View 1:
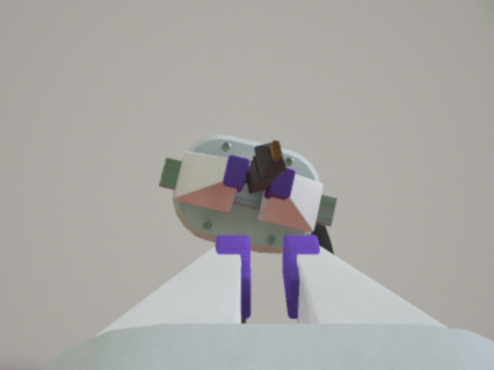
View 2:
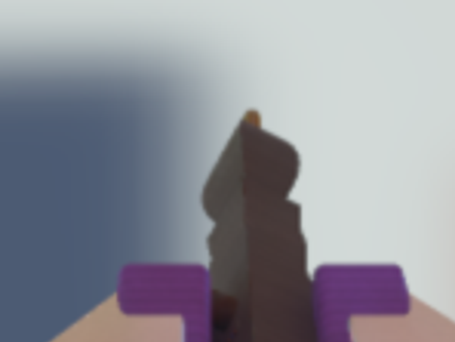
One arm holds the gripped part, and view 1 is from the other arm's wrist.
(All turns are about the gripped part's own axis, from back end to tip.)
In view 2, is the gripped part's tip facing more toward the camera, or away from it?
away

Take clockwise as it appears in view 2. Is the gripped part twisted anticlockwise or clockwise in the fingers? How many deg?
clockwise, 27°

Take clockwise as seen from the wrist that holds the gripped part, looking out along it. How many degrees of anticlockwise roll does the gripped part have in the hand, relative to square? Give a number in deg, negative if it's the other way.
-27

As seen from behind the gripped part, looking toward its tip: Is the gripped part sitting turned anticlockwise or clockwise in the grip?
clockwise

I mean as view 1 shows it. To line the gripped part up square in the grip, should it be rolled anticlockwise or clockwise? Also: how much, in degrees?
clockwise, 27°
